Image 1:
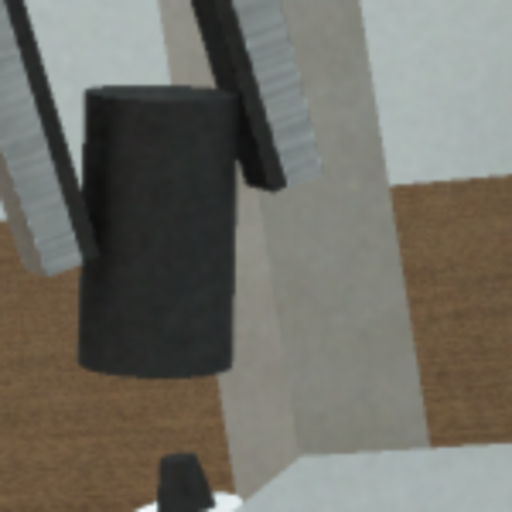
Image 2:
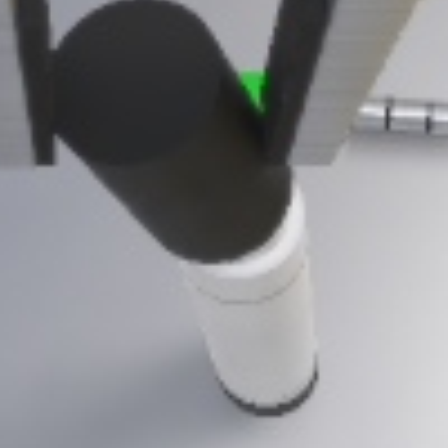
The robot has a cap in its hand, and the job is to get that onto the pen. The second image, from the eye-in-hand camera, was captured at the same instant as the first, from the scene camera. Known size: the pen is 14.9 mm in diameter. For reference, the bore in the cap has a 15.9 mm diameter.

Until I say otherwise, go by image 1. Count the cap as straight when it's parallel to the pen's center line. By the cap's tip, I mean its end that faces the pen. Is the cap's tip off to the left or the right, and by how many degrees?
The left, 10.5°

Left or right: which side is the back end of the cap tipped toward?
Right

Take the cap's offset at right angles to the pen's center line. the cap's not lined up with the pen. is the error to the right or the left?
to the left

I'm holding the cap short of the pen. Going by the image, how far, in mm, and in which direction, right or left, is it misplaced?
1.0 mm, left

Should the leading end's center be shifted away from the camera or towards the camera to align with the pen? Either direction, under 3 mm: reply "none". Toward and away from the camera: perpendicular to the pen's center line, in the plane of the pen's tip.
Towards

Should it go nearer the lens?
Yes
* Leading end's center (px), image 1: [155, 365]
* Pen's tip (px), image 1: [178, 457]
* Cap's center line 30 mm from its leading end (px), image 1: [161, 117]
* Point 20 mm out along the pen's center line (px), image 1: [151, 292]
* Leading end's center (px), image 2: [215, 188]
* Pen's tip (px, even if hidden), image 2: [225, 171]
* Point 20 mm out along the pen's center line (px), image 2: [213, 112]
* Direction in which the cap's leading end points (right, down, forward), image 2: [0.42, 0.42, 0.80]
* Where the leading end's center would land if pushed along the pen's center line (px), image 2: [221, 215]
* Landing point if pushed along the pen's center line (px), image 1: [168, 447]
